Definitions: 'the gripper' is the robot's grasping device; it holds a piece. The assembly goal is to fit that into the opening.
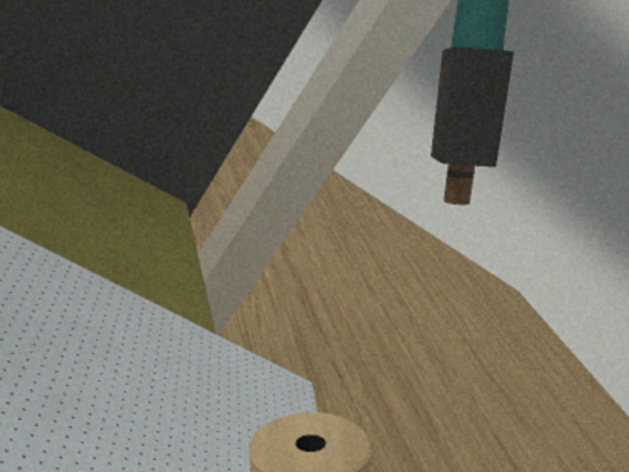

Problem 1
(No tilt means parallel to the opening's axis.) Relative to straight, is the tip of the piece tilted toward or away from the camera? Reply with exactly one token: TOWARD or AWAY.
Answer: TOWARD
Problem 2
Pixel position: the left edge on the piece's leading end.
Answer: [443, 201]
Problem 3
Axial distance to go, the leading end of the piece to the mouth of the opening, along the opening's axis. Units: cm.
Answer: 2.69 cm
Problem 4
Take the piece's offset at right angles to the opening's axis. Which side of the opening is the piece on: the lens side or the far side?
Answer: the far side
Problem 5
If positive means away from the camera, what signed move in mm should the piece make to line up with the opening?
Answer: -27.0 mm
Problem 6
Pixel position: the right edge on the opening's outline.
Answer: [326, 444]
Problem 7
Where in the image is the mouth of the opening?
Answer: [310, 443]
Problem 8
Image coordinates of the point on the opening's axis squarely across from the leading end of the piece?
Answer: [310, 251]
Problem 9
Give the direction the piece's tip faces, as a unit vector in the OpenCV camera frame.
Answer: [-0.07, 0.90, 0.42]
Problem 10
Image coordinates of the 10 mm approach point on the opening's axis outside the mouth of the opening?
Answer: [310, 379]
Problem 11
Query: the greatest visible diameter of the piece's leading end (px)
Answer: 27 px
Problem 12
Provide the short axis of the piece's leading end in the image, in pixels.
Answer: 4 px
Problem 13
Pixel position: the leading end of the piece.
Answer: [456, 202]
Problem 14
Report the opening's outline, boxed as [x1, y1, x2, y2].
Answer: [295, 434, 326, 452]
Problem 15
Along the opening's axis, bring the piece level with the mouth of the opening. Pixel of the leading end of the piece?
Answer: [439, 360]
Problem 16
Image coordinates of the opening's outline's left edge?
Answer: [295, 442]
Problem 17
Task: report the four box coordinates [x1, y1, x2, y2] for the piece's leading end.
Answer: [443, 200, 470, 205]
